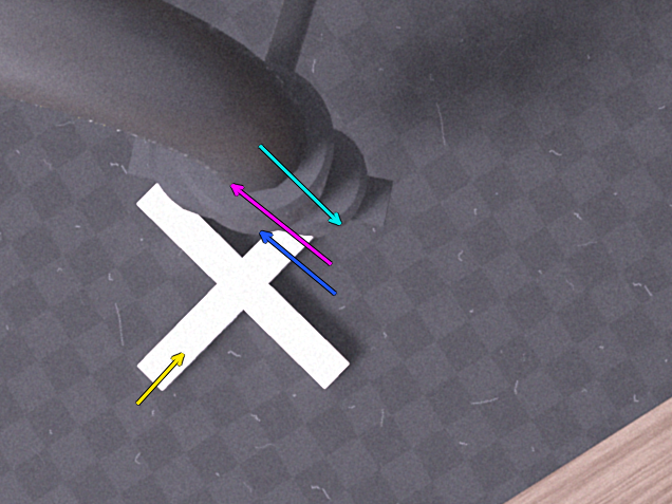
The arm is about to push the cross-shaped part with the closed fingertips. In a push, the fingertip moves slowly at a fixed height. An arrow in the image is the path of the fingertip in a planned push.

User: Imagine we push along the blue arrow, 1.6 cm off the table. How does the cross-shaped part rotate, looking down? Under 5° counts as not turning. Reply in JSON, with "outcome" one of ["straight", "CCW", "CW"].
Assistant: {"outcome": "CCW"}
